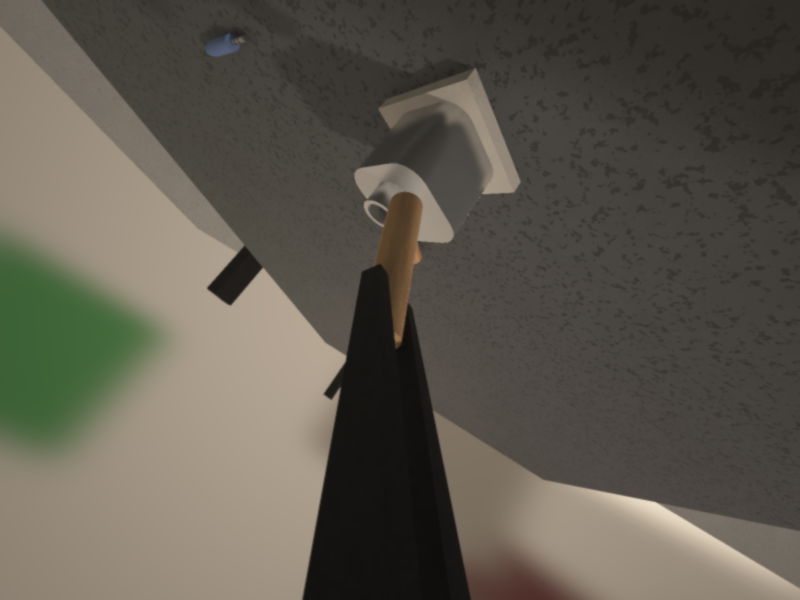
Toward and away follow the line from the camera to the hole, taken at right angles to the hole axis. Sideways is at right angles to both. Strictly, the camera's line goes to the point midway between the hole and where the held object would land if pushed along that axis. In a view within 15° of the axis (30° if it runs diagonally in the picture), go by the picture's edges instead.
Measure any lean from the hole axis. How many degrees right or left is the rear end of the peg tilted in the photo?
15° right.
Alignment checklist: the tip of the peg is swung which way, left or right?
left
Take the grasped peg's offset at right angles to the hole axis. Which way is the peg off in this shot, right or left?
It's off to the right.
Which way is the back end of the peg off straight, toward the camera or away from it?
Toward the camera, by 25°.
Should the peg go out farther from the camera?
Yes
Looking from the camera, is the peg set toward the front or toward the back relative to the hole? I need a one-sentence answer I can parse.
It is set toward the front.
